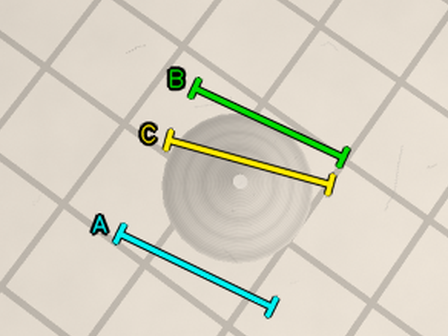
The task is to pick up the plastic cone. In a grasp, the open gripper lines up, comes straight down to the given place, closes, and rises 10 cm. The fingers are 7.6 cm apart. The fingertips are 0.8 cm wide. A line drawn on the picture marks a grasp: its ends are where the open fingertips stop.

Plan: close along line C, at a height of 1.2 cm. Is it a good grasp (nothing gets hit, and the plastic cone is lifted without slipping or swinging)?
No
